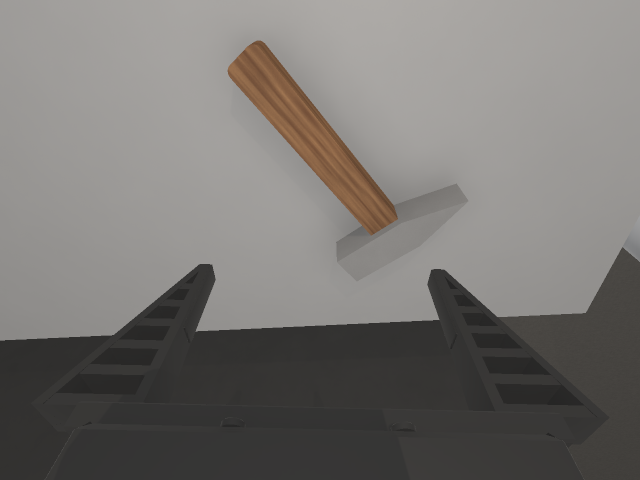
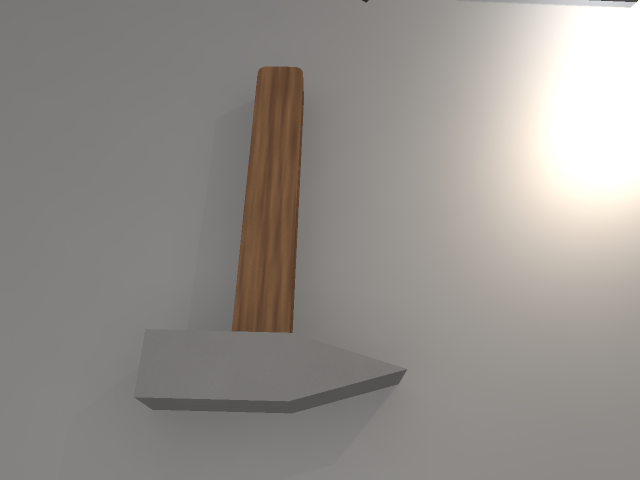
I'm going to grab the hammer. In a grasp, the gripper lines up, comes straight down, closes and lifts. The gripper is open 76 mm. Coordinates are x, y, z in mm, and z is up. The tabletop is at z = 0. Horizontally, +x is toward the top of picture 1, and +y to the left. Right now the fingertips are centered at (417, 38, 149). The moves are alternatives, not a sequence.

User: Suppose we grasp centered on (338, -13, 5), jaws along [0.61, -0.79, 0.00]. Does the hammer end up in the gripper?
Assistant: No

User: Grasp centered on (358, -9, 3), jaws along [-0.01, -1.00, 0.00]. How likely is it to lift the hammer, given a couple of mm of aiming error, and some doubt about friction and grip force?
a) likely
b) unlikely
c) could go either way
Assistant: b

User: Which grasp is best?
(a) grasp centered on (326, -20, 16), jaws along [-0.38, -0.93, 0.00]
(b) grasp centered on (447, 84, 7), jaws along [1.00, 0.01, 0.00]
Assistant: (a)

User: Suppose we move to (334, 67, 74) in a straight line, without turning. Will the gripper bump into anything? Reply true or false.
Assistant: false

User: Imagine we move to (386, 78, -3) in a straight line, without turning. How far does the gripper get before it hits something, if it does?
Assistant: About 136 mm

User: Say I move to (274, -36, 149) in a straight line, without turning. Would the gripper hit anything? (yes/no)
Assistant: no

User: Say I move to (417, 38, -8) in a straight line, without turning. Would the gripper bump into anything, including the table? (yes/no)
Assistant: yes
